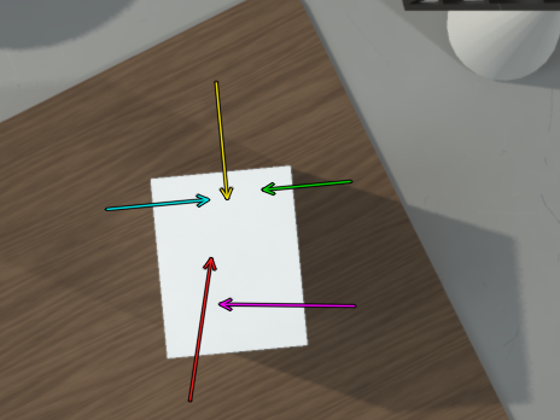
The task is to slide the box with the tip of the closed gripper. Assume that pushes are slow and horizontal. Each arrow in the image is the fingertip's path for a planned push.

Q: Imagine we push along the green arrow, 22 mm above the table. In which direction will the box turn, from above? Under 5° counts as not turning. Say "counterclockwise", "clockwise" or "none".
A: counterclockwise
